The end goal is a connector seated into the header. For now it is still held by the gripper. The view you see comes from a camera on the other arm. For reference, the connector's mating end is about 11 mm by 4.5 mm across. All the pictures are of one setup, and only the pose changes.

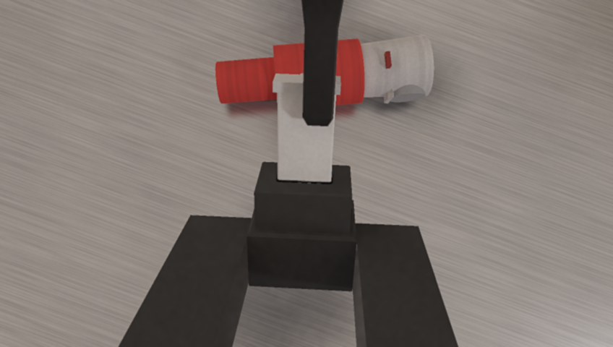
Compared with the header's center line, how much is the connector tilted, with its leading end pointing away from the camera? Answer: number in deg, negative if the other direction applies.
0
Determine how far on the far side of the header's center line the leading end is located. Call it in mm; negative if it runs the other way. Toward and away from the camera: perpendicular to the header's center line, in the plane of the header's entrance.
0.0
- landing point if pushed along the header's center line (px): (304,177)
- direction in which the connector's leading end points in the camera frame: [-0.02, 0.88, 0.47]

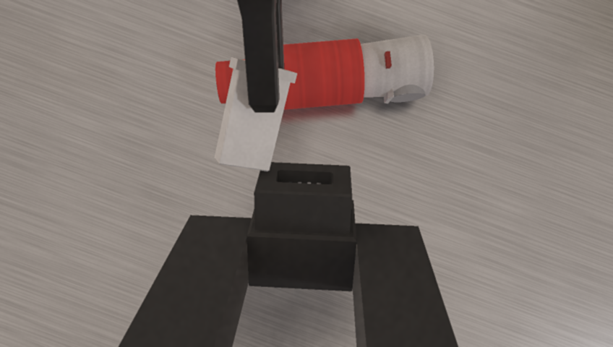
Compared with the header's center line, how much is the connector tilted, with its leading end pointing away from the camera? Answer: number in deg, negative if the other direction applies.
-15
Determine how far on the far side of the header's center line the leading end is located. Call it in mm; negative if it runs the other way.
1.7
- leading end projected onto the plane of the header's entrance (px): (241,173)
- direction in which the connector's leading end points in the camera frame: [-0.24, 0.95, 0.21]

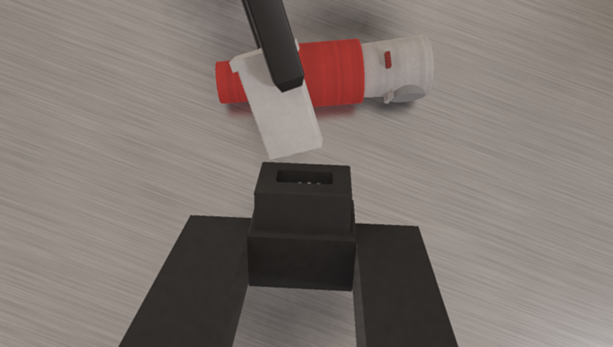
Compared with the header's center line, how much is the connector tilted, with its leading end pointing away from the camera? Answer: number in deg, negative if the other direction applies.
-4
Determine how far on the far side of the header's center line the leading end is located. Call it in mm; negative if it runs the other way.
0.0
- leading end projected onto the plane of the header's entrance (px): (296,176)
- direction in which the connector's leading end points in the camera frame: [0.29, 0.87, 0.39]

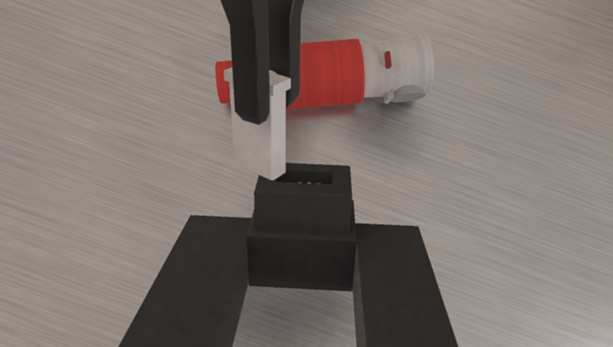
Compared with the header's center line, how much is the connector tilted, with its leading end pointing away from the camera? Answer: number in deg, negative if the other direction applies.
3
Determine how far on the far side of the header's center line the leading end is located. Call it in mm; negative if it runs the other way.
3.0
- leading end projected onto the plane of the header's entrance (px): (259,170)
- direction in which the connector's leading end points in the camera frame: [-0.02, 0.85, 0.52]
